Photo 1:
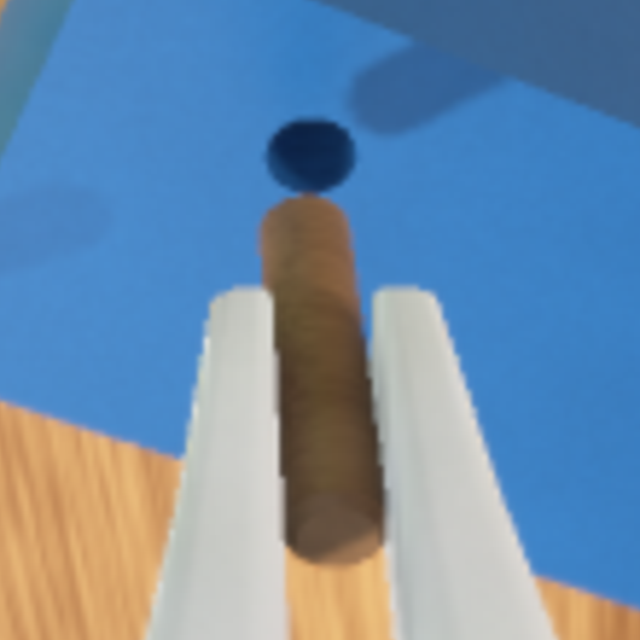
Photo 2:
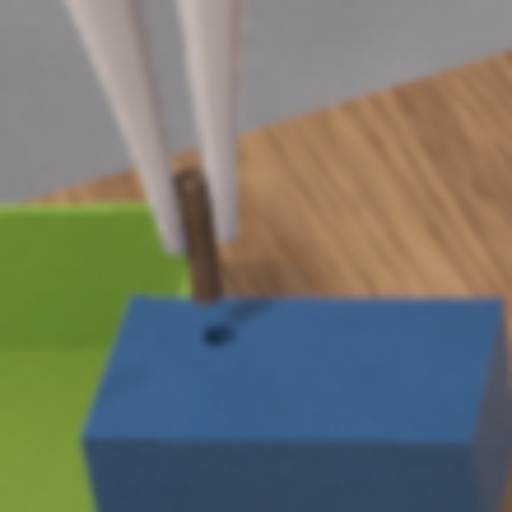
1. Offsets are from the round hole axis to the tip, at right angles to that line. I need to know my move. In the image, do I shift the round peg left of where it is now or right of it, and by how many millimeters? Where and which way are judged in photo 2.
Right of it, 1 mm

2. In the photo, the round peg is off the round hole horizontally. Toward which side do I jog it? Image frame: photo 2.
The right side

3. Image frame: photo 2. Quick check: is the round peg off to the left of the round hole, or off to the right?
It's off to the left.

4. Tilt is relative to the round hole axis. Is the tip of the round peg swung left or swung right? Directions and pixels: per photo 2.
It's swung left.
